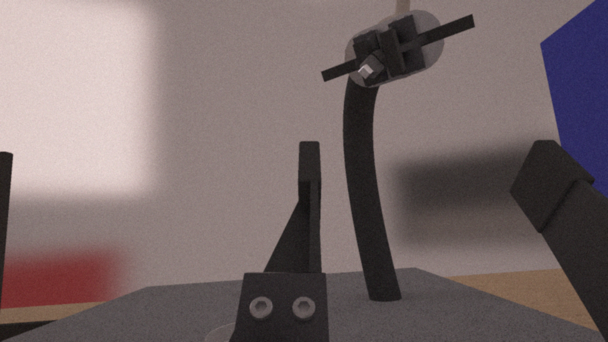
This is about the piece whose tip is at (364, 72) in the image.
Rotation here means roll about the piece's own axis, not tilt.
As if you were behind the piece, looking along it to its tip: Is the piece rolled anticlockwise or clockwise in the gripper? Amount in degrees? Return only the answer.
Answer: clockwise, 27 degrees
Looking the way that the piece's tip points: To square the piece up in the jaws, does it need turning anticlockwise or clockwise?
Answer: anticlockwise
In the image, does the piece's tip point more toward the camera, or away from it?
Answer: toward
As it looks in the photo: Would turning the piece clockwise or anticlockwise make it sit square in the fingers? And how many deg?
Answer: clockwise, 27 degrees
